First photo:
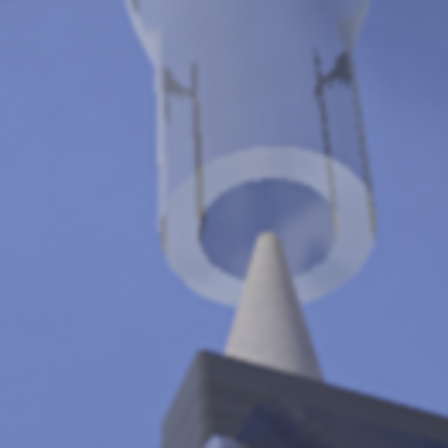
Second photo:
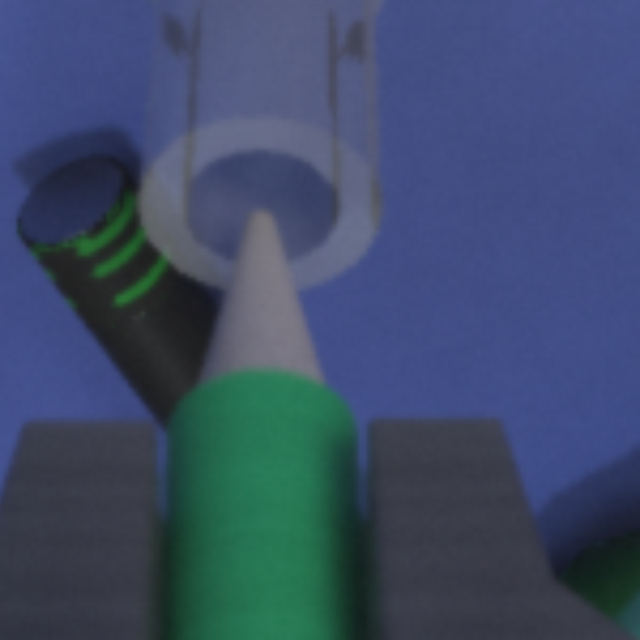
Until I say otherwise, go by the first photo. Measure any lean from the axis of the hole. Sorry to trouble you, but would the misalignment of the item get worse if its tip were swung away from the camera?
Yes

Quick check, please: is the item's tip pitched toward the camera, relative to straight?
No

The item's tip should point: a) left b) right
a

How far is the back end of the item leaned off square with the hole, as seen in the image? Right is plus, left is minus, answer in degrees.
-3°

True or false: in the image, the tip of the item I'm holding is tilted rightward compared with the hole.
True
